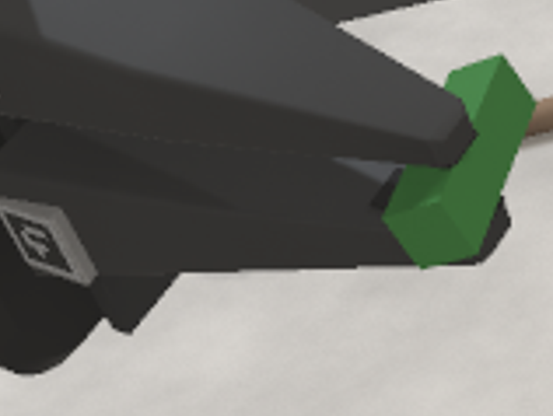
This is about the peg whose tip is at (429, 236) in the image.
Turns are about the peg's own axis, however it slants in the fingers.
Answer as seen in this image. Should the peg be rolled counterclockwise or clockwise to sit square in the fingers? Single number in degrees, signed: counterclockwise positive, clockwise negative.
-17

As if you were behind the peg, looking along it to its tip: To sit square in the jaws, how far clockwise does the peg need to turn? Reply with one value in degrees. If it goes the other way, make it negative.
-17
